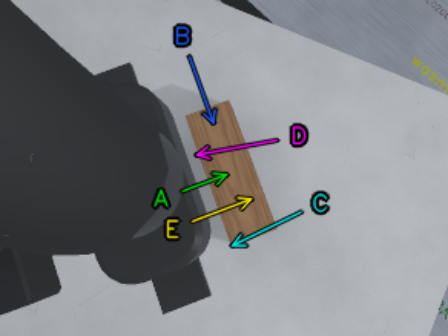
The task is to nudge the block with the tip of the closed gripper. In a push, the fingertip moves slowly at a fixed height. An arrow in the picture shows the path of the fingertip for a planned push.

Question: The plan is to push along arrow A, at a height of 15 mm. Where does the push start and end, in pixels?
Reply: From (182, 191) to (226, 174)

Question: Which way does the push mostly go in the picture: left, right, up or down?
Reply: right

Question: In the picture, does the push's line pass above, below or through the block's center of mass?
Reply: Through it

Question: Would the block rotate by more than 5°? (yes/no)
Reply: no
